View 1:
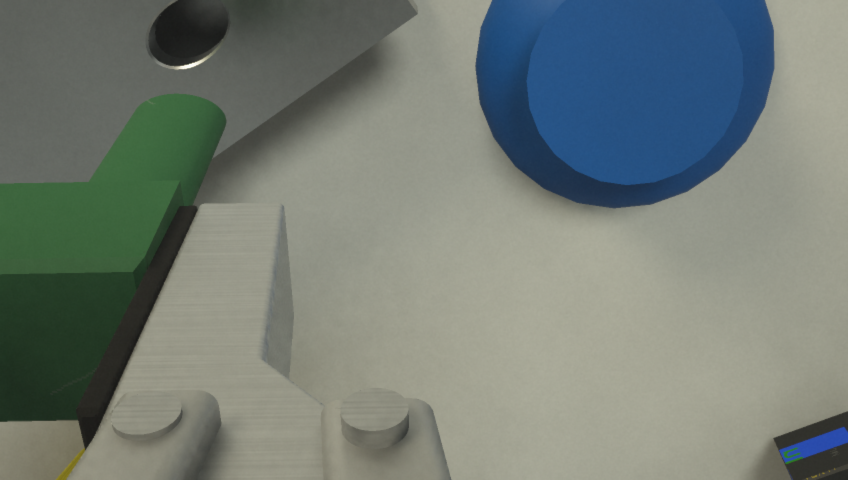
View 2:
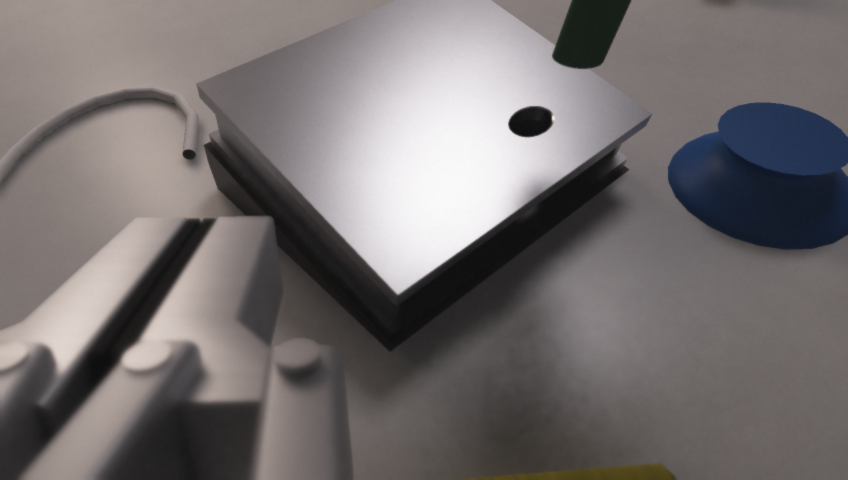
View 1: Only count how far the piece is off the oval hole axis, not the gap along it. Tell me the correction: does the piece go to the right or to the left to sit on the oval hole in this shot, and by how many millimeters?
To the left, 4 millimeters
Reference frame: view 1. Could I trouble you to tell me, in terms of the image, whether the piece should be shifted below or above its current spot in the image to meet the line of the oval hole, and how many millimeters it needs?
Above, 6 mm
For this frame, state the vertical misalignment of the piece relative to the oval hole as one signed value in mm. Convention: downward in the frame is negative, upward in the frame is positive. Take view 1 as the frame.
-6 mm
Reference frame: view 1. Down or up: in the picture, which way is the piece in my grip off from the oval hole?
down
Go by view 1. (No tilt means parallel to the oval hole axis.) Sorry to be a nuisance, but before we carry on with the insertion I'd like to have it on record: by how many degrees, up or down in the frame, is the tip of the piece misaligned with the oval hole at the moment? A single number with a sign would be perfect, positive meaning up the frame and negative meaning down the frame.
+2°
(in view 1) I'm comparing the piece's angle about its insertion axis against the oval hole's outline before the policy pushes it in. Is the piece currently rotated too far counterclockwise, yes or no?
No.
